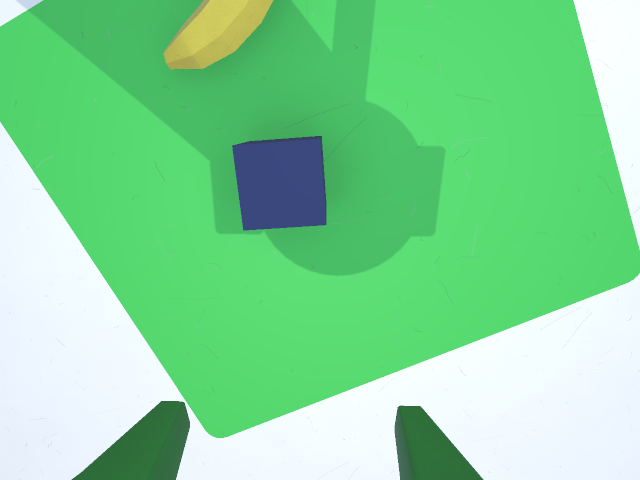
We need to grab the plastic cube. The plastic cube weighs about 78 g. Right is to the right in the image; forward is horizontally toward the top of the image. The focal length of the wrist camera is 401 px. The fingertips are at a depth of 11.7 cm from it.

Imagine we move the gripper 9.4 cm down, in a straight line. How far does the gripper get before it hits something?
All the way

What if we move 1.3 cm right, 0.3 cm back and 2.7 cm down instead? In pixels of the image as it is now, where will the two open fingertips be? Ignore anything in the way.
(249, 368) and (418, 371)

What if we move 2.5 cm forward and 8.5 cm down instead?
(243, 245) and (370, 247)
